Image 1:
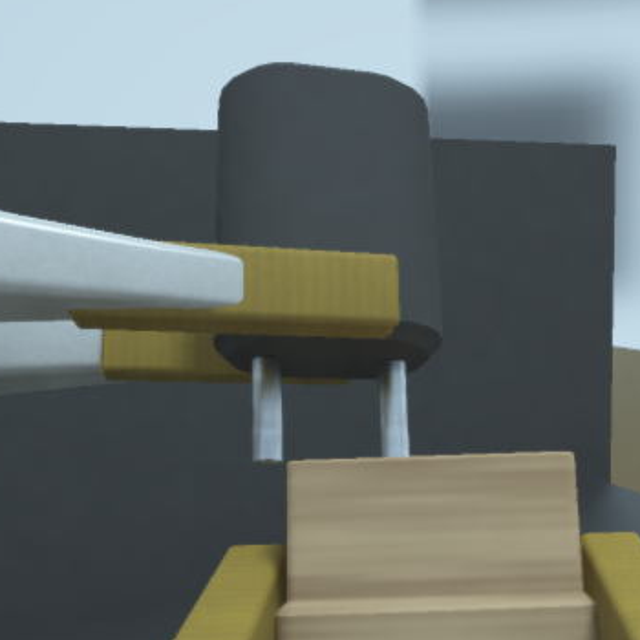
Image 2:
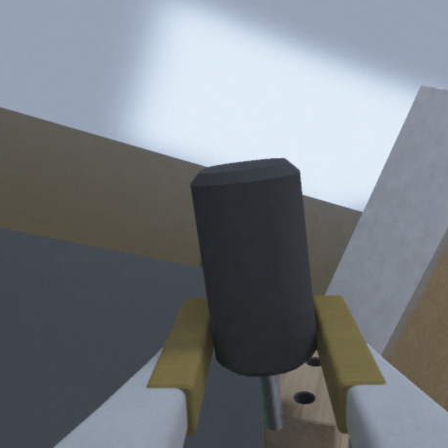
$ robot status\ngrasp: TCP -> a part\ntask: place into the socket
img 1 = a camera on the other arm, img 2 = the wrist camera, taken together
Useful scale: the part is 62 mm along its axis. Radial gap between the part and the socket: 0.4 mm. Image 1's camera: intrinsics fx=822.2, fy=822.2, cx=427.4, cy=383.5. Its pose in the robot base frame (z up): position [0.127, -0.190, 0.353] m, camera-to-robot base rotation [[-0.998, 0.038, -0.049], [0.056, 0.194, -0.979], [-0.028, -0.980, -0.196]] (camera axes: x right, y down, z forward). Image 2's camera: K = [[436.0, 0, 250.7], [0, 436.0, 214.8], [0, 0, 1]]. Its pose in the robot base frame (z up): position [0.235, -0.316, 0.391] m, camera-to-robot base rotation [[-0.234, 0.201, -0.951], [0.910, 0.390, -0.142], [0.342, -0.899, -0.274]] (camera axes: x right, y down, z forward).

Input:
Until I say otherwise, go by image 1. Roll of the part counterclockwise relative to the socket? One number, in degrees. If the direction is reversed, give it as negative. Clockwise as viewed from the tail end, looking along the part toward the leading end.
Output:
15.3
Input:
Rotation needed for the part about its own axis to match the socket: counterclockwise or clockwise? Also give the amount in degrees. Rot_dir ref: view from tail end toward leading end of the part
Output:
Clockwise, 15.3°
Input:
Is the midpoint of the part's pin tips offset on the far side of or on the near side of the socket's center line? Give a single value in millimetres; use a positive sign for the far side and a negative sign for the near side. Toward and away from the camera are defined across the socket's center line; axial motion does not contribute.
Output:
8
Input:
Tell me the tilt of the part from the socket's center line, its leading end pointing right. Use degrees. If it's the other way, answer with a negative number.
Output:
0.9
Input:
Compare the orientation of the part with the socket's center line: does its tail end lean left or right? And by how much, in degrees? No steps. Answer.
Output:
Left, 0.9°
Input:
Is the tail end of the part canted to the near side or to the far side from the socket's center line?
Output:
Far side
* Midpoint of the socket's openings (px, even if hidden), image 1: [430, 462]
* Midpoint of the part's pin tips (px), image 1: [332, 465]
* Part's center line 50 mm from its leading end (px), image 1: [325, 166]
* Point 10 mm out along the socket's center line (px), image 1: [428, 392]
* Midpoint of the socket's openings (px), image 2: [309, 378]
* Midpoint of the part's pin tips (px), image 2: [273, 402]
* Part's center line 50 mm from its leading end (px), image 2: [250, 213]
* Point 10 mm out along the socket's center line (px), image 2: [309, 346]
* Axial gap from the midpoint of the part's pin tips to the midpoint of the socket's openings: 1 mm
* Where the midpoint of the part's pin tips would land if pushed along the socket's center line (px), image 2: [274, 404]
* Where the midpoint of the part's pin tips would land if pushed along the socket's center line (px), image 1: [332, 471]
